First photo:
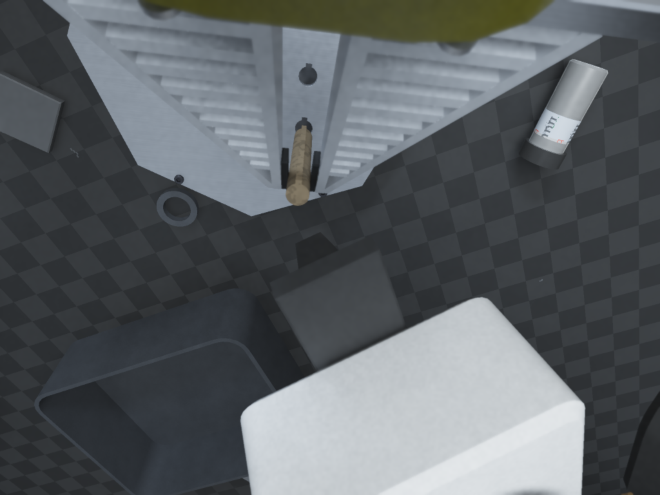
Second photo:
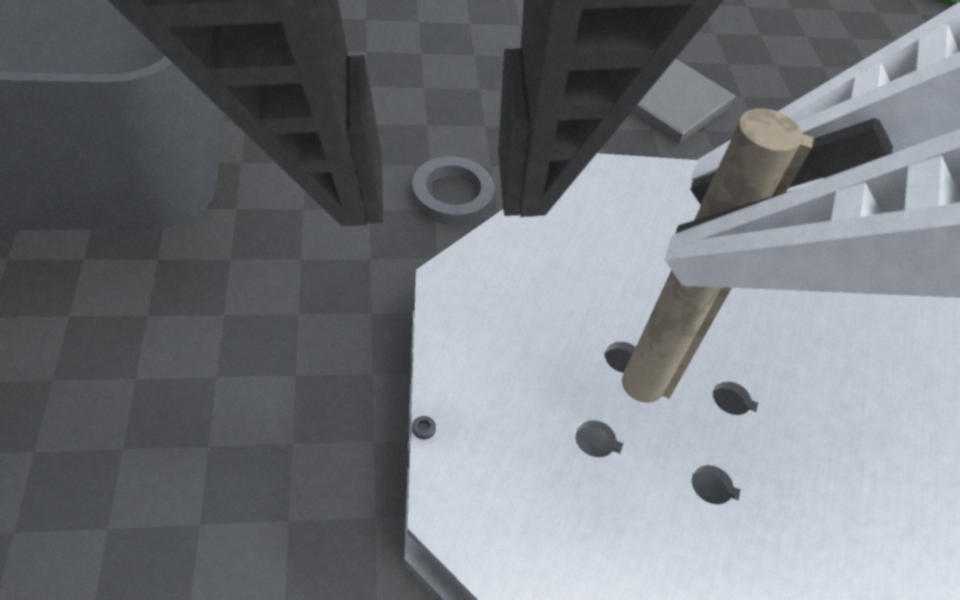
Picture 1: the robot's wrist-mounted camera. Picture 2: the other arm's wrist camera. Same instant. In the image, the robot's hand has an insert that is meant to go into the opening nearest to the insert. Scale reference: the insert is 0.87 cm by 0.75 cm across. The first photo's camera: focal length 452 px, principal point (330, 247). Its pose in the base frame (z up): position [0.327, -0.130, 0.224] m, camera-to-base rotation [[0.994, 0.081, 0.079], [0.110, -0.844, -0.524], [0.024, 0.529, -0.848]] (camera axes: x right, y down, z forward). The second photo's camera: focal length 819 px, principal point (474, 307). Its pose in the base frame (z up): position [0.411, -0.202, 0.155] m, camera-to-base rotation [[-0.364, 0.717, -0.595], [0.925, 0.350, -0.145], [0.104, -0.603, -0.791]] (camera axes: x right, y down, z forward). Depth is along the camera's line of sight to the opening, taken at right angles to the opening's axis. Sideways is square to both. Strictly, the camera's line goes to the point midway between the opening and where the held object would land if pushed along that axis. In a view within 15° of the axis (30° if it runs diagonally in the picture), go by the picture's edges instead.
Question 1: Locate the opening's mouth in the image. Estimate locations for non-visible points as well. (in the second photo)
(595, 438)
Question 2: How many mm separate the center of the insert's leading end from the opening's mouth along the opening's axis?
22 mm
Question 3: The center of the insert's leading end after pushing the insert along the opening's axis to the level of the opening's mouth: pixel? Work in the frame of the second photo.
(612, 445)
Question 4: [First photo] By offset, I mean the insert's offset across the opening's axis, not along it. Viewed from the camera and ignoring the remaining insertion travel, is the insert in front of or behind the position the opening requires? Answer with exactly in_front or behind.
in_front
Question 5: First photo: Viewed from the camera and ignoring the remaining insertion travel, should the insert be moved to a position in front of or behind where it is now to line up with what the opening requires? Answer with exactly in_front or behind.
behind
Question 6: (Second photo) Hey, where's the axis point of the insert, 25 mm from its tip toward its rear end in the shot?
(688, 292)
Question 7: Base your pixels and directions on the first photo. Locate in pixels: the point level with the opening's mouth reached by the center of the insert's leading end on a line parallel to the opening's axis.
(304, 121)
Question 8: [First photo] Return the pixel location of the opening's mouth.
(303, 128)
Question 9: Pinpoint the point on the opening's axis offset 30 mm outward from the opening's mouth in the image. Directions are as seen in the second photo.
(636, 350)
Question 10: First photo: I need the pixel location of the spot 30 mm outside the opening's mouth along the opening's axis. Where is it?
(301, 151)
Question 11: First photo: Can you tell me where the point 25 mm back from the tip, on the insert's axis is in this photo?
(301, 158)
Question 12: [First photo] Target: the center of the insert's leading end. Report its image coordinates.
(303, 137)
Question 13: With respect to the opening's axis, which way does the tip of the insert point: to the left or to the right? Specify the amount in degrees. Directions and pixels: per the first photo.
0 degrees
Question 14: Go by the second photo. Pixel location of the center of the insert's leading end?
(643, 384)
